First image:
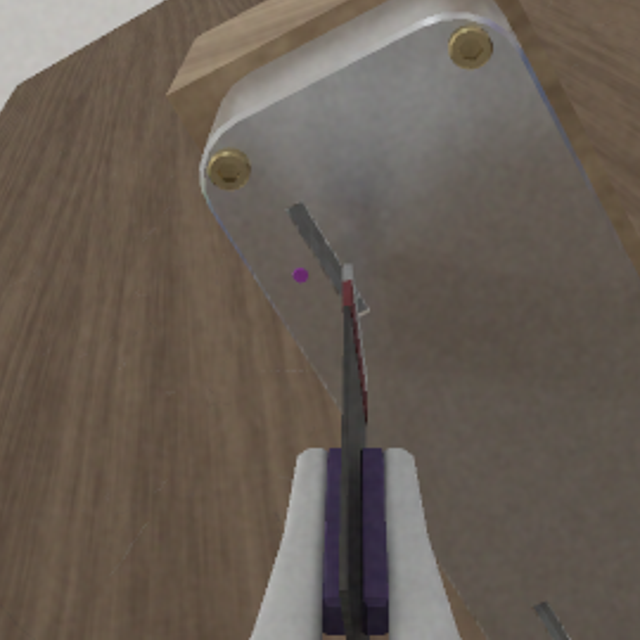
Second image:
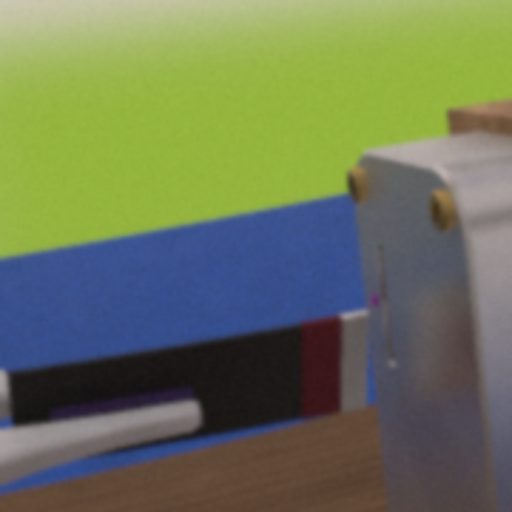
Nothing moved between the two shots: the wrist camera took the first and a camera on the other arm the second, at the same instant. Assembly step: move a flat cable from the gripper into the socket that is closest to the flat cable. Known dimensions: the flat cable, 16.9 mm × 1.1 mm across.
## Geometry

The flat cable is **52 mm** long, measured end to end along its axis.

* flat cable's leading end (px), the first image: (355,322)
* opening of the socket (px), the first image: (328,261)
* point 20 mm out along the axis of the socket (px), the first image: (323,348)
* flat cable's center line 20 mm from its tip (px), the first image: (355,420)
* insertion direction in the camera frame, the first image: [0.00, -0.31, 0.95]
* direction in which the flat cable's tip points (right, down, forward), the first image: [0.00, -0.31, 0.95]
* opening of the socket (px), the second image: (385,305)
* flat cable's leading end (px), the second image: (366,359)
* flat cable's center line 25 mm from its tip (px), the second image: (200,390)
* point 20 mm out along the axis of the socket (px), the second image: (253,329)
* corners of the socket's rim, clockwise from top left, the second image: (376,244), (381,246), (394,364), (389,361)
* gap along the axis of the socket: 4 mm
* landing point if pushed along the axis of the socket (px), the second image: (390,354)
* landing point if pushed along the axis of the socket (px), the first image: (355,306)
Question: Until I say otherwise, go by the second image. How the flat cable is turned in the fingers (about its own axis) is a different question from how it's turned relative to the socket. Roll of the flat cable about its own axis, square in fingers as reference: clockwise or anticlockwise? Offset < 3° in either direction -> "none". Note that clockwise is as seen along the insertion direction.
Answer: anticlockwise
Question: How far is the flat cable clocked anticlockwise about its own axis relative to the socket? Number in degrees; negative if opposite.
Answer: -22
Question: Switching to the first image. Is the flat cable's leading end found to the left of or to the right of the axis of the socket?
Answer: right
